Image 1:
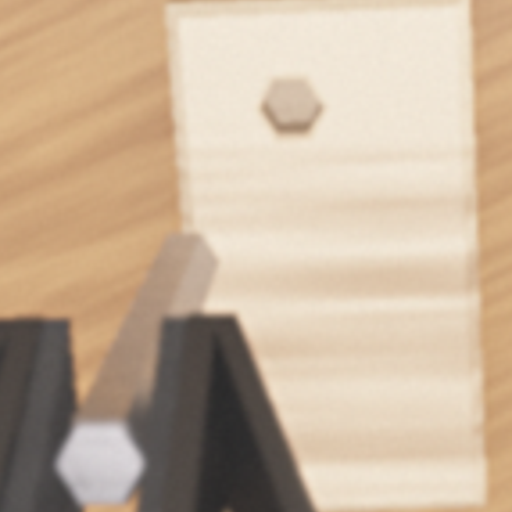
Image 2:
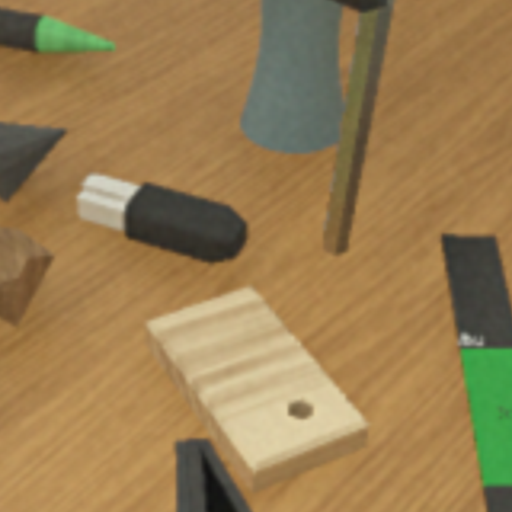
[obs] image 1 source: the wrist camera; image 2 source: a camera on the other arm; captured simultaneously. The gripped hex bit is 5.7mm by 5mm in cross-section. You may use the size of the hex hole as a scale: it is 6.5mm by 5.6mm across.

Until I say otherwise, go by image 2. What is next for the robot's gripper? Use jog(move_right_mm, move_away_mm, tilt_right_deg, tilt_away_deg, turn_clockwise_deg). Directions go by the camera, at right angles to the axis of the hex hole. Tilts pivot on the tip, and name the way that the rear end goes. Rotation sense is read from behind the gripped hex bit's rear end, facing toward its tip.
jog(-3.2, -7.9, -2, 5, -1)
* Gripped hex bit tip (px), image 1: [186, 261]
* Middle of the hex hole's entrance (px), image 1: [290, 108]
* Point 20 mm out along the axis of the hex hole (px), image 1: [279, 153]
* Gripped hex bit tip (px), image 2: [334, 247]
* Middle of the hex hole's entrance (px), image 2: [301, 408]
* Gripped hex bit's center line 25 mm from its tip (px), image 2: [352, 144]
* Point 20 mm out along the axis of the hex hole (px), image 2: [308, 342]
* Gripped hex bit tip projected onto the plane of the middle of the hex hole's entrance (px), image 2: [317, 385]
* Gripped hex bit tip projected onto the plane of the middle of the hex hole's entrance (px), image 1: [221, 156]

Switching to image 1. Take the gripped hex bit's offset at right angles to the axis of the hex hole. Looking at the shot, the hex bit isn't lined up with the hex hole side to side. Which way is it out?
Left

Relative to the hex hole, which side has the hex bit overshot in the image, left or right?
Left

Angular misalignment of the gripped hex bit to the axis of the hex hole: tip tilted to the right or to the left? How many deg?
1° left

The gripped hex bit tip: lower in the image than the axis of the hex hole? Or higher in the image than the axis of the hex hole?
Lower

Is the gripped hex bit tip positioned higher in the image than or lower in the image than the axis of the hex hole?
Lower

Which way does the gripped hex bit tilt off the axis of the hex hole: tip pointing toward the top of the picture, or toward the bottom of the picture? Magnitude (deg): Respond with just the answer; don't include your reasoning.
6° down

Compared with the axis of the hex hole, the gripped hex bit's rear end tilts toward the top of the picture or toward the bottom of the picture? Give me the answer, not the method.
Up
